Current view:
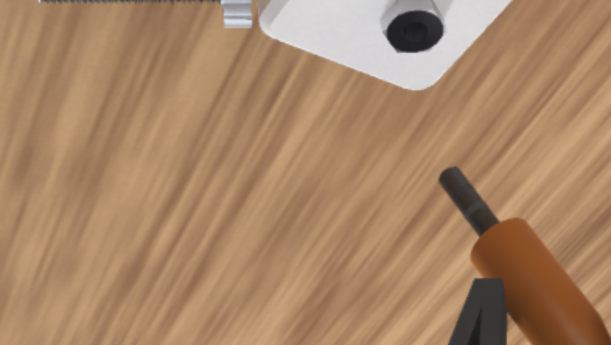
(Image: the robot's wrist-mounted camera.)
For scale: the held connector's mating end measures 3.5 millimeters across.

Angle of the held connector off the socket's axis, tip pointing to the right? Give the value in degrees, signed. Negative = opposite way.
-19
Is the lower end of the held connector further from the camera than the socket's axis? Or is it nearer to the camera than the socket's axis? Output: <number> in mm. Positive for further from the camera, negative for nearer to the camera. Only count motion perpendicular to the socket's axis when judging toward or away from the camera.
0.0
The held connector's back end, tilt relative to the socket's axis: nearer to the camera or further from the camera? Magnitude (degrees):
0°
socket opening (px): [415, 31]
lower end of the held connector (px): [447, 173]
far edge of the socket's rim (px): [417, 41]
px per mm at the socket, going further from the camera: 4.7
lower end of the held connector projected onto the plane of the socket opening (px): [415, 31]
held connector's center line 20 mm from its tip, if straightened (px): [475, 294]
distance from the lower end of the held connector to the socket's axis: 0.0 mm
